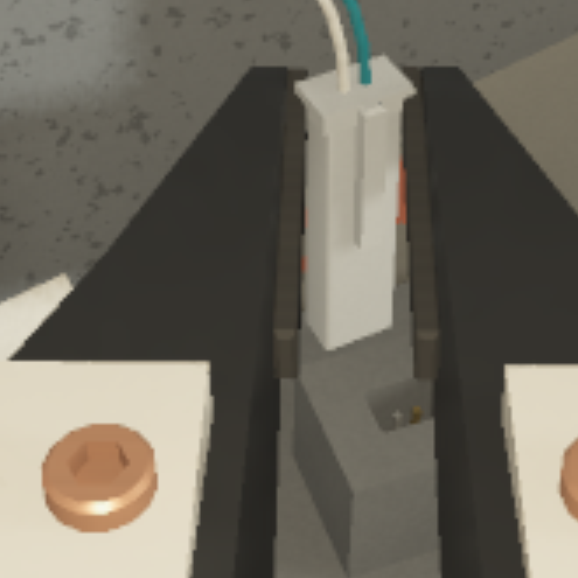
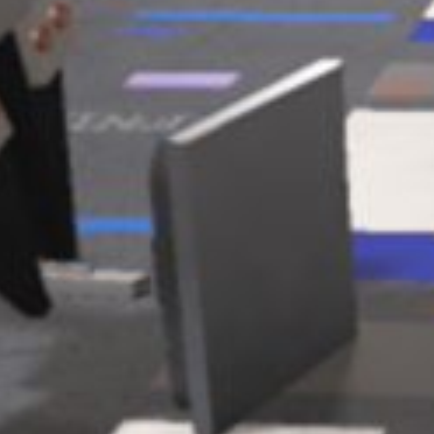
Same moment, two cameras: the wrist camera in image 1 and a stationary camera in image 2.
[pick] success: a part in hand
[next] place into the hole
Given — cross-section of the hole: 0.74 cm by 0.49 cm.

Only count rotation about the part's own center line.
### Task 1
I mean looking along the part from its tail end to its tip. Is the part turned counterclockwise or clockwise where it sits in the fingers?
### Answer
counterclockwise
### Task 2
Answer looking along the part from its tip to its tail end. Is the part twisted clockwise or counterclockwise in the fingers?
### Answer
clockwise
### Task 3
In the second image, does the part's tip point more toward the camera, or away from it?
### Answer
toward
